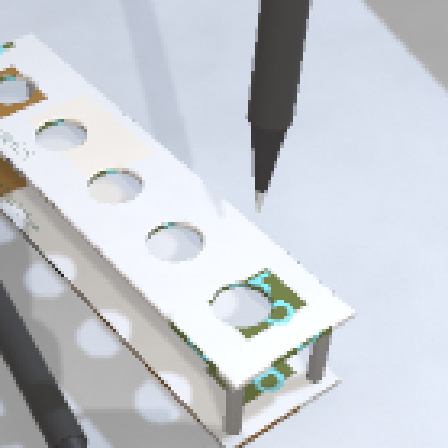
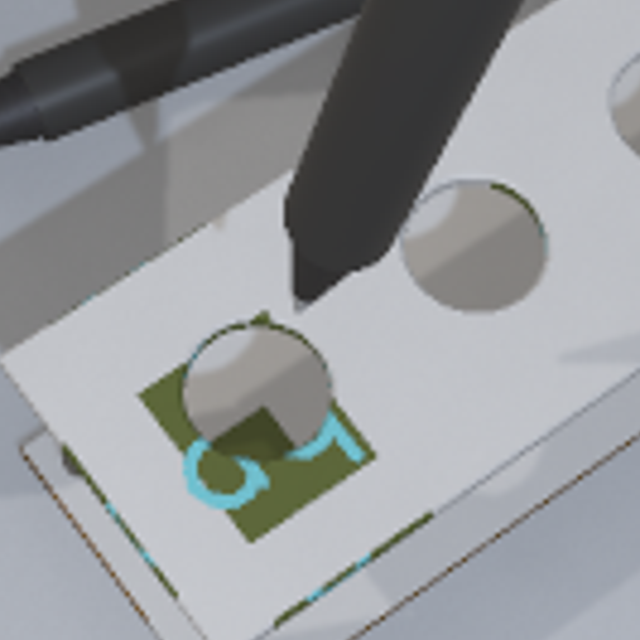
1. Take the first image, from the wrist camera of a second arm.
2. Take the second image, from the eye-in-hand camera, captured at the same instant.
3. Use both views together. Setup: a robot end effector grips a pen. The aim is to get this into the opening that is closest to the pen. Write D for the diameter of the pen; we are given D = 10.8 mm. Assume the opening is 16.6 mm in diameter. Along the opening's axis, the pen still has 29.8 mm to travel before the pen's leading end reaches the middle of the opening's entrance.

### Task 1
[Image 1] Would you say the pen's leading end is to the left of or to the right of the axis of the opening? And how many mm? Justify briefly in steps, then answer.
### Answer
Leading end at (258, 210), opening at (241, 303)
Gap along the axis ≈ 29.8 mm
Pushed straight in, it lands at (250, 292)
Its miss has a component of 8.4 px right
Scale that way ≈ 3.6 px/mm
Offset = 8.4 / 3.6 = 2.3 mm
Answer: 2.3 mm right

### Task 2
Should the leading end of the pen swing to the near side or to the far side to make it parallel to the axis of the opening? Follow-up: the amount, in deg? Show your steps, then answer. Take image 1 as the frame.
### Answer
If it were straight, the pen would be seen about 48° from end-on
It's seen about 57° from end-on
Its top leans 57 - 48 = 9° to the far side, so its leading end points to the near side
Answer: 9° to the far side

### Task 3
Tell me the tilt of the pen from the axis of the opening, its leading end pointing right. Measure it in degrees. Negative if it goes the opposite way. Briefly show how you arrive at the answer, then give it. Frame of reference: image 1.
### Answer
Leading end at (258, 210)
30 mm back along its center line: (272, 99)
If it were straight, that would be at (267, 109)
The difference has a component of 4.8 px right
At about 4.4 px/mm, that's 4.8 / 4.4 = 1.1 mm
Its top leans asin(1.1 / 30) = 2° that way, so its leading end points left
Answer: -2

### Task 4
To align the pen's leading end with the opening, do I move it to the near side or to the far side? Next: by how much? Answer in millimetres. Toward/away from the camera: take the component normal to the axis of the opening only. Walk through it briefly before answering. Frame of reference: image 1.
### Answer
Image 1: leading end at (258, 210), opening at (241, 303)
Image 2: leading end at (298, 308), opening at (257, 388)
Let g be the gap along the axis, d the offset away from image 1's camera, and s the offset to the right in image 1
s ≈ 2.3 mm
In image 1 it looks 23.4 mm out along the axis: 0.68 g + 0.73 d = 23.4
In image 2 it looks 4.0 mm across the axis (right is positive): 0.99 d - 0.12 s = 4.0
Solving: g = 29.8 mm, d = 4.3 mm
Answer: 4.3 mm to the near side
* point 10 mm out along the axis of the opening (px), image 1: (243, 277)
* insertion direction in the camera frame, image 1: [0.00, 0.58, 0.81]
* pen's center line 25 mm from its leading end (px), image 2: (340, 217)
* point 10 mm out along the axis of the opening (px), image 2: (257, 354)
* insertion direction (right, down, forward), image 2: [-0.11, 0.31, 0.94]
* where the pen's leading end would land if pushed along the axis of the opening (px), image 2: (293, 412)

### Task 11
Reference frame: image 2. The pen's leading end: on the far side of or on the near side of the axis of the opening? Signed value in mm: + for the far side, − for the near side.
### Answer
-2.8

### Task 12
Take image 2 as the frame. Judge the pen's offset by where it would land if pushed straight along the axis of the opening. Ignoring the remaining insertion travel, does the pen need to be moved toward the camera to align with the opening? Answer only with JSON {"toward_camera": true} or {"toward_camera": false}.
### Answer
{"toward_camera": false}
